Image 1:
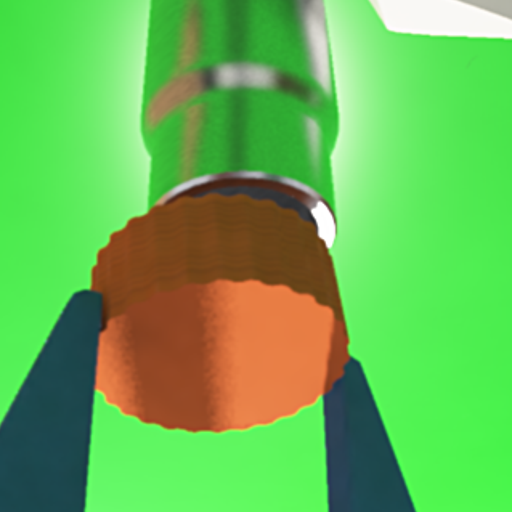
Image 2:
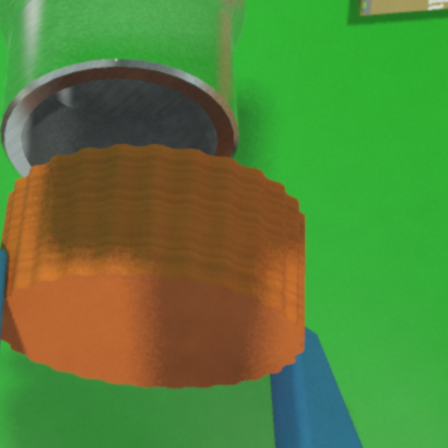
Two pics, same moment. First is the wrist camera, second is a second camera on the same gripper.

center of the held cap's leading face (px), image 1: (212, 281)
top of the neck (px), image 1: (241, 236)
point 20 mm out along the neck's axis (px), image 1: (242, 332)
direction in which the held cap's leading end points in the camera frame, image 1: [-0.04, -0.73, 0.68]
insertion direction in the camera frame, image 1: [0.03, -0.82, 0.58]
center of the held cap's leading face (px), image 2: (154, 221)
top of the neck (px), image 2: (119, 145)
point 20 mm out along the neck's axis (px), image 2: (117, 260)
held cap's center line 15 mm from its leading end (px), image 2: (146, 319)
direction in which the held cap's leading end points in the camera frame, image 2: [0.10, -0.88, 0.47]
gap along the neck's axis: 12 mm
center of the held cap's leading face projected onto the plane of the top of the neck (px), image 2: (154, 156)
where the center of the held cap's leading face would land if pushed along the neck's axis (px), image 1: (213, 227)
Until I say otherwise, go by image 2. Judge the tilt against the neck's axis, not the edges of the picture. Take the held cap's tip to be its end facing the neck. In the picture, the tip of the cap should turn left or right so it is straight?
left
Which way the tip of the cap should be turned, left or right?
It should be turned to the left.
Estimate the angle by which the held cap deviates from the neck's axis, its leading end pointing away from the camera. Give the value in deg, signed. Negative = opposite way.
-8
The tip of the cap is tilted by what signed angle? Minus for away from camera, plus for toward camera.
+8°
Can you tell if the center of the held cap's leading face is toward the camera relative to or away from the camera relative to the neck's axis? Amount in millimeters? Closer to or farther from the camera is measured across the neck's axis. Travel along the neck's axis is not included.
away, 3 mm
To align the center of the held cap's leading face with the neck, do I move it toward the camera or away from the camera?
toward
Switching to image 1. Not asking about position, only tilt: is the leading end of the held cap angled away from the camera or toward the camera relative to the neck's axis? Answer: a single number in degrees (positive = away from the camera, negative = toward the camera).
8
